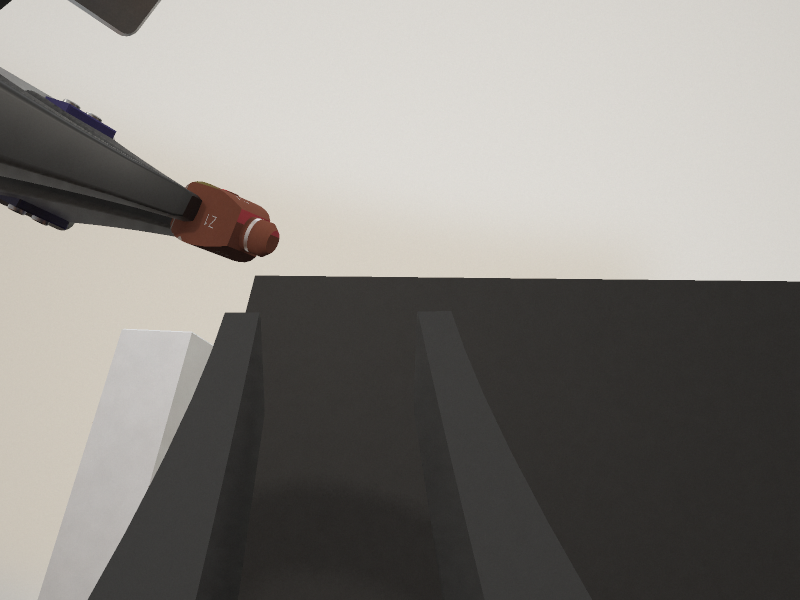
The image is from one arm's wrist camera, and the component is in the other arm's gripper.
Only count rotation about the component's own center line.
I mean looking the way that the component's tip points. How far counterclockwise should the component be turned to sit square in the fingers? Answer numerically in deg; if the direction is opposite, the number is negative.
6
